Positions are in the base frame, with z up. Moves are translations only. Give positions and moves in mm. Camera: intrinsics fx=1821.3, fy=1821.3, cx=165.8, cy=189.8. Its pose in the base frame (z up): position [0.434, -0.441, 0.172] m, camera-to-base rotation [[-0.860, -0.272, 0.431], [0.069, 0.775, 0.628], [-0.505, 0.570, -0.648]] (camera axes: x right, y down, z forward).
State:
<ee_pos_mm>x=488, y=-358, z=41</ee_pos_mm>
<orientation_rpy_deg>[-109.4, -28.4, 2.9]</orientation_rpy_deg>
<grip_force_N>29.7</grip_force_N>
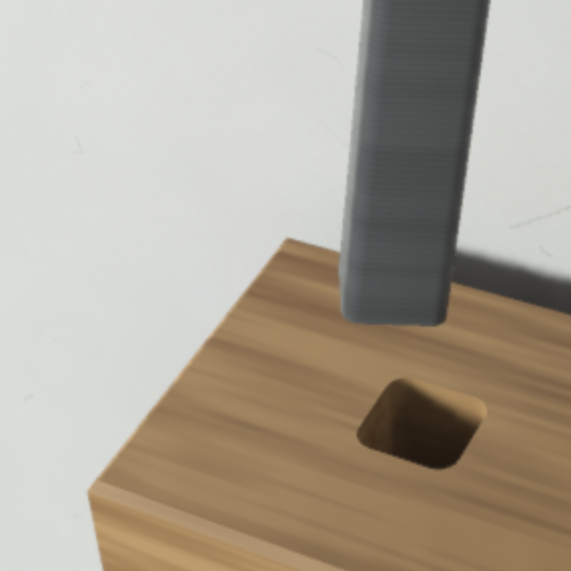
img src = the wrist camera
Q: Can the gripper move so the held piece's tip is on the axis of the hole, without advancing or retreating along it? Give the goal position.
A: x=488, y=-358, z=36
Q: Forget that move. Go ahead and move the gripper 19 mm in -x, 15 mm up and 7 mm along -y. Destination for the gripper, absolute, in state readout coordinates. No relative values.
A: x=469, y=-365, z=56
